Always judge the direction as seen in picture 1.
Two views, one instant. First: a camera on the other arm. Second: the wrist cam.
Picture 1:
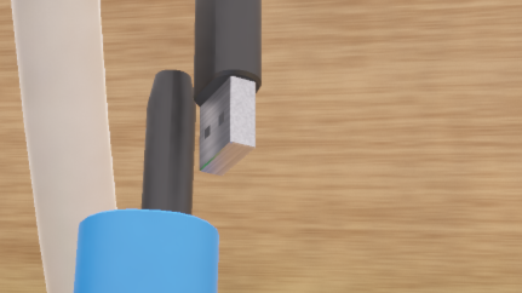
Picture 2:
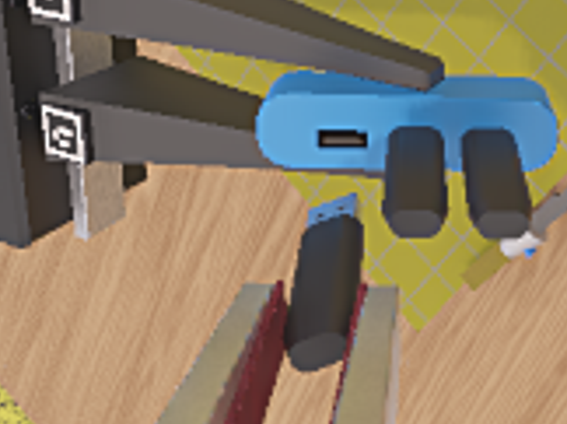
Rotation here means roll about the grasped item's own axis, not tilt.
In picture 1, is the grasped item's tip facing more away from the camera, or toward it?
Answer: toward
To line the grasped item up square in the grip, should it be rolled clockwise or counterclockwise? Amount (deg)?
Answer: counterclockwise, 20.9°
